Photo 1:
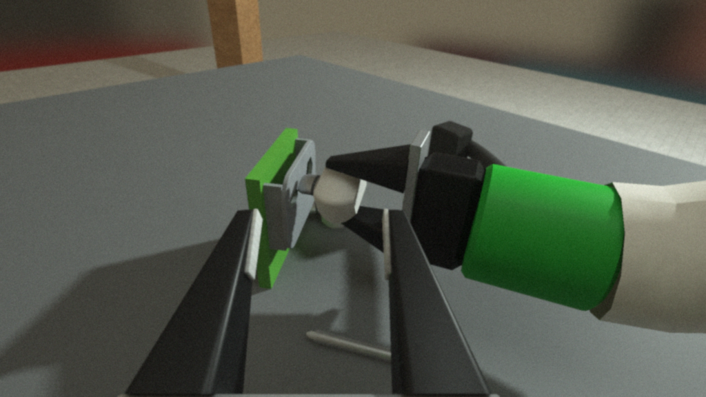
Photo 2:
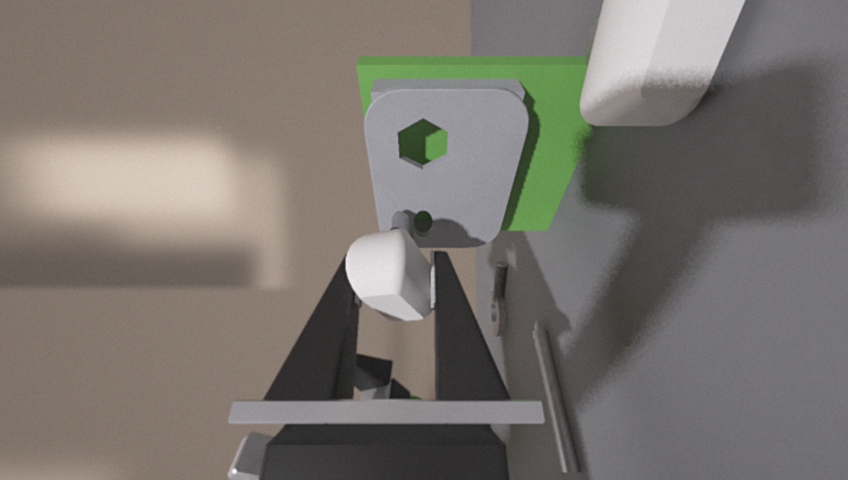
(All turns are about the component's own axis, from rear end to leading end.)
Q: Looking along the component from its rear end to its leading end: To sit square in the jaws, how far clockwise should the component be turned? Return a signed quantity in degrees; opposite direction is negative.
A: 20
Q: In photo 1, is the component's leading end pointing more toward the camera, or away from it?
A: away
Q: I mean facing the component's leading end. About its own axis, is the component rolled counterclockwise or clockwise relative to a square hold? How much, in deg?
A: clockwise, 20°
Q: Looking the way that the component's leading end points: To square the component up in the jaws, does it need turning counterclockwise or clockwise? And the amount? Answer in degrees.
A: clockwise, 20°
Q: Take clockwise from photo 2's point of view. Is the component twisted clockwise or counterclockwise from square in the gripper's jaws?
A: counterclockwise
